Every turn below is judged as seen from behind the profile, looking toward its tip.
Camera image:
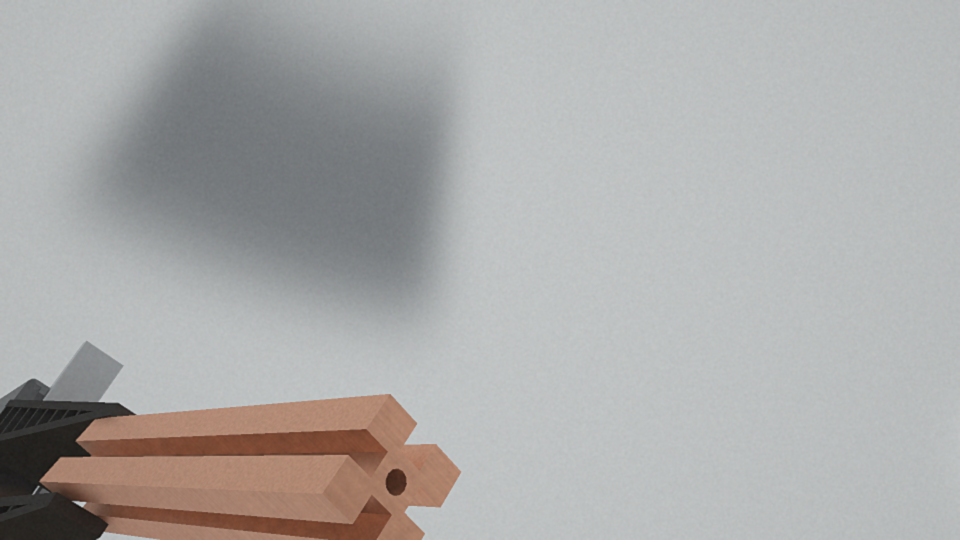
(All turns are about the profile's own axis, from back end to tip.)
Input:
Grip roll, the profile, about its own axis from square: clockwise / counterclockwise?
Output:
counterclockwise
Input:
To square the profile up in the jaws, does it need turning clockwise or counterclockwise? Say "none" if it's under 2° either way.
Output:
clockwise
